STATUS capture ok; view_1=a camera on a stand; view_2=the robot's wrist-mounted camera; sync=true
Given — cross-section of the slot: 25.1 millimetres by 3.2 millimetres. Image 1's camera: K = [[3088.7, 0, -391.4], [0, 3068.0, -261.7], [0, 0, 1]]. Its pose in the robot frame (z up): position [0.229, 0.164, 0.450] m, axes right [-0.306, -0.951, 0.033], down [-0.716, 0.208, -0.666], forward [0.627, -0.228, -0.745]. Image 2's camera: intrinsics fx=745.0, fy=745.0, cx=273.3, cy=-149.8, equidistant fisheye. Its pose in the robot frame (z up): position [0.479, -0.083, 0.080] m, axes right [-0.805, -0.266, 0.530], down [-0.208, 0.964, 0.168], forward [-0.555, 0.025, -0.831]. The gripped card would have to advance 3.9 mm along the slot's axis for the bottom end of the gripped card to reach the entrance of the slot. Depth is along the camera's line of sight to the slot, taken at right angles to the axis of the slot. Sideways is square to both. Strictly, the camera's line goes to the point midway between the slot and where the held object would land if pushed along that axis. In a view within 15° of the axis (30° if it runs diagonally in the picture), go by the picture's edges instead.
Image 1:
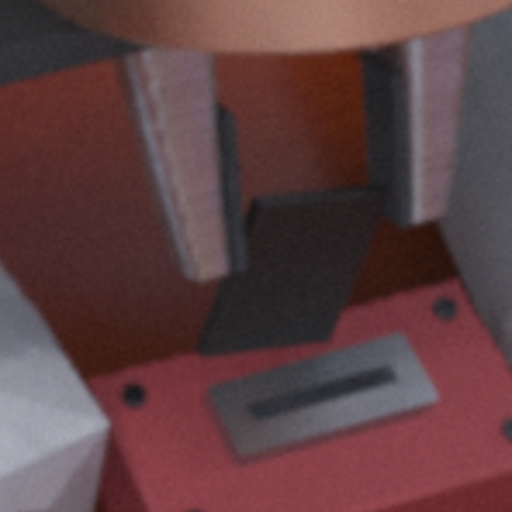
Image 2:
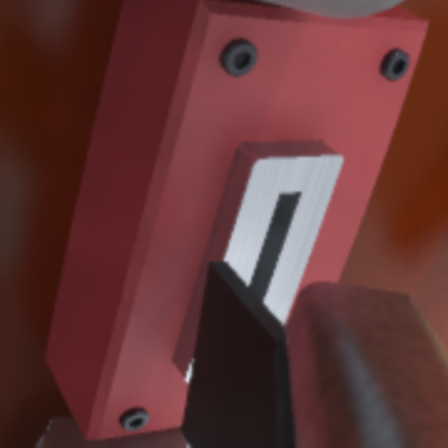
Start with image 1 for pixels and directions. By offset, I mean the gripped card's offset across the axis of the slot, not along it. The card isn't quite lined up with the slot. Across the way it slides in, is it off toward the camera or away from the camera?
away
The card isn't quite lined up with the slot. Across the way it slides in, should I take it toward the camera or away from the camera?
toward
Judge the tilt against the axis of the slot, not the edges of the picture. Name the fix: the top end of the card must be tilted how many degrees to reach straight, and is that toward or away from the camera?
18.3 degrees toward the camera
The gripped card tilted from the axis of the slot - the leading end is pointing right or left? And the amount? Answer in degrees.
0.6° left
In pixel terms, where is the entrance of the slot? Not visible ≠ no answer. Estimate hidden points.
(322, 392)
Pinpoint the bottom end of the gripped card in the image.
(262, 346)
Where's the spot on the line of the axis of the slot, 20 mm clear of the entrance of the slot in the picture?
(349, 326)
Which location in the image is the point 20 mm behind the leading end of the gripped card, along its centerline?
(299, 252)
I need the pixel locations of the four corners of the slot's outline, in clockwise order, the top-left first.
(246, 404), (389, 364), (398, 381), (255, 422)
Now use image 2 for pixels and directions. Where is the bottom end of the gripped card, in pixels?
(202, 350)
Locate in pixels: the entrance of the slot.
(262, 277)
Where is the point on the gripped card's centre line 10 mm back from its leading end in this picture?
(232, 394)
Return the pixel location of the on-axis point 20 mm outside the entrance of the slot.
(363, 382)
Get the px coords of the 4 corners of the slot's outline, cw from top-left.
(279, 193), (302, 191), (246, 348), (225, 352)
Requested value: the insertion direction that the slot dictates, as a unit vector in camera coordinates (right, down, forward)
[-0.53, -0.17, 0.83]
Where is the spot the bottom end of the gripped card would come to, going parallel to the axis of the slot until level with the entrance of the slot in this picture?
(187, 329)
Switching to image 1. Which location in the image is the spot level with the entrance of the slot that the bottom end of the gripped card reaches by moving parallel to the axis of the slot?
(257, 359)
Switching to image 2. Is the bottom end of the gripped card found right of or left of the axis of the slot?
Left
